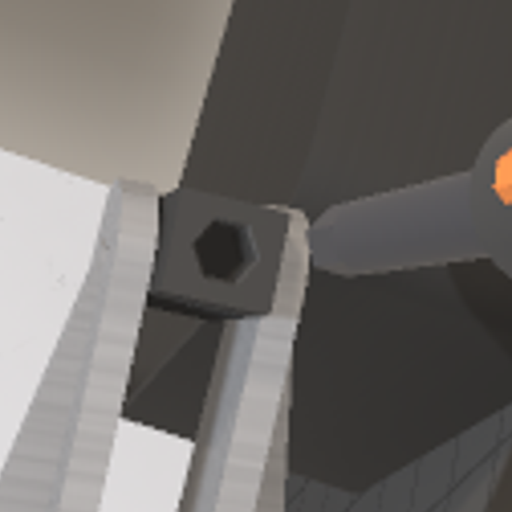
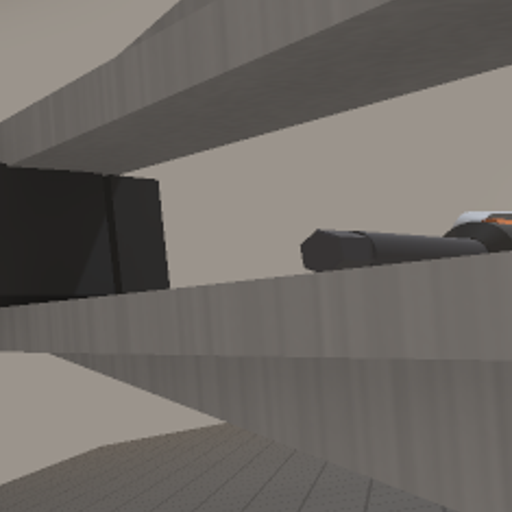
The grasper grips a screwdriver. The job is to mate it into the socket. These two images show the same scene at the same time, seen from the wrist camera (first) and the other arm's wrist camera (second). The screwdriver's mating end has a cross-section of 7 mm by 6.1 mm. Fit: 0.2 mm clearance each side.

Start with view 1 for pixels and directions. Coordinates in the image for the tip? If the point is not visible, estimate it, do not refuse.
(337, 241)
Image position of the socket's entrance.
(226, 251)
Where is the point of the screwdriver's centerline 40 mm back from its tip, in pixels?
(480, 213)
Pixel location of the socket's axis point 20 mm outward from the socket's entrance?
(269, 242)
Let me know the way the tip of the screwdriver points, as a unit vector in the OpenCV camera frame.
[-0.26, 0.05, 0.96]
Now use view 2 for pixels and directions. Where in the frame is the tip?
(320, 252)
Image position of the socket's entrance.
(119, 245)
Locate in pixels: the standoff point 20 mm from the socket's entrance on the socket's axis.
(210, 249)
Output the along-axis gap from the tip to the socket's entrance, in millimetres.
46.8 mm
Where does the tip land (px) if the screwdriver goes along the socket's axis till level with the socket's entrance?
(130, 243)
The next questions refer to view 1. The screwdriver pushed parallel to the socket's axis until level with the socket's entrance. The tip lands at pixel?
(224, 264)
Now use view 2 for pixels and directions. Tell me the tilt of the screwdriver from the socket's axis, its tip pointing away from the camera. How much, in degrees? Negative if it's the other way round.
0
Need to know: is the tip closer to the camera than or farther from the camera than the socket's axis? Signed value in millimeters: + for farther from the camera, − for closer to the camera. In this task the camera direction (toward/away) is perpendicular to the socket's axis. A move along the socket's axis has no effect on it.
-1.5
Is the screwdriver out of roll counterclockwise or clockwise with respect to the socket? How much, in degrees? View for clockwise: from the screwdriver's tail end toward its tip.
clockwise, 3°
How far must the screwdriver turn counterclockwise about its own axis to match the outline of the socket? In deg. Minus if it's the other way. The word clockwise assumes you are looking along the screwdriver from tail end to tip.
+3
